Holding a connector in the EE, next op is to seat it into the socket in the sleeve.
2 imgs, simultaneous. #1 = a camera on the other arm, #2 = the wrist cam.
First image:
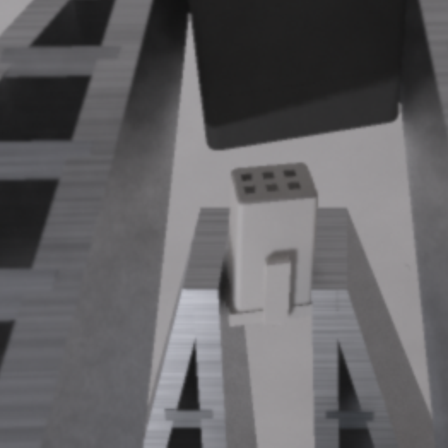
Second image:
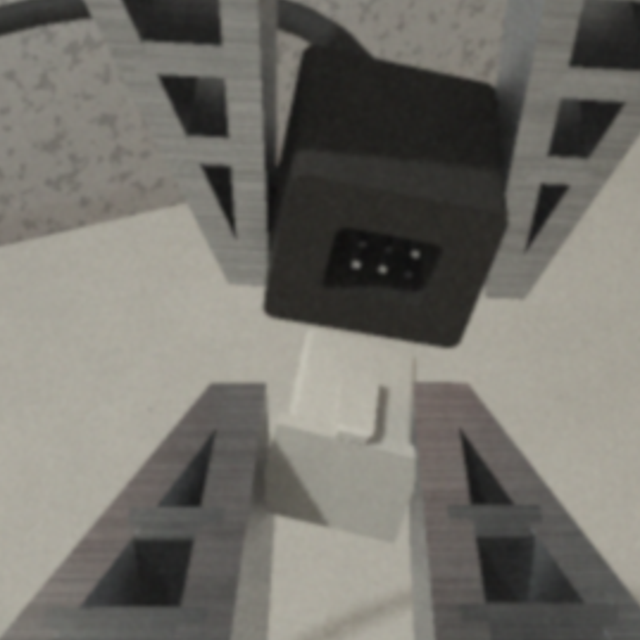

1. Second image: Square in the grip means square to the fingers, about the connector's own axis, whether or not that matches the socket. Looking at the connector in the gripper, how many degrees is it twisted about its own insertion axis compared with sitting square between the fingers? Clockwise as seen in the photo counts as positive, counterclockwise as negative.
14.7°
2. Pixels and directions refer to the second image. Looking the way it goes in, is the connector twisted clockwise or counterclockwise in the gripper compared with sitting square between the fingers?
It's twisted clockwise in the gripper.
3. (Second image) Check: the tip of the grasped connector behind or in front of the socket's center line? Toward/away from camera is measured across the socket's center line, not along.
in front
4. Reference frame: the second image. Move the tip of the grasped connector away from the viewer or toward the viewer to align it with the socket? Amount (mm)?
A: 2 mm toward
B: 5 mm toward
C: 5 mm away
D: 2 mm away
D
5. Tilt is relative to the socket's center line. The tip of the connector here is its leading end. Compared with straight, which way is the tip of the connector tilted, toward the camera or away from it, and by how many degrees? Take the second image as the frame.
Away from the camera, 18.4°
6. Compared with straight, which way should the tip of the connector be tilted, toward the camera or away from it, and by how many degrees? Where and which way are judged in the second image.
Toward the camera, 18.4°
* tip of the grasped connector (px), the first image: (273, 181)
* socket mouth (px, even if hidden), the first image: (291, 74)
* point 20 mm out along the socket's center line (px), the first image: (294, 175)
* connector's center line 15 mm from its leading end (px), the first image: (270, 271)
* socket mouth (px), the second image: (381, 267)
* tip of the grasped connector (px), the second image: (353, 377)
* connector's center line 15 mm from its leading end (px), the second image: (341, 456)
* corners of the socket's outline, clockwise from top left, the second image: (337, 225), (445, 246), (422, 307), (320, 288)
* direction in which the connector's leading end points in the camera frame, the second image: [0.03, -0.52, 0.85]
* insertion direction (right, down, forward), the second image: [-0.01, -0.77, 0.64]
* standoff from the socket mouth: 19 mm
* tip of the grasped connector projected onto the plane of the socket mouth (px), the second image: (356, 252)
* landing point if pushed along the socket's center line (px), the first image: (268, 86)
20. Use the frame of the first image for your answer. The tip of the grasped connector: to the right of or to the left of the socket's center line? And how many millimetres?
left, 3 mm
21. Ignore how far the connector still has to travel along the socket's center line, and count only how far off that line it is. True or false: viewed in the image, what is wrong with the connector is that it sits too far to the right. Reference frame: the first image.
False
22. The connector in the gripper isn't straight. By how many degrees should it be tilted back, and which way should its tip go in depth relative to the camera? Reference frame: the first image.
18.2°, tip toward the camera
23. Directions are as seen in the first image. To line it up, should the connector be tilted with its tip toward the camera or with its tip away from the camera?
Tilt it 18.2° with its tip toward the camera.
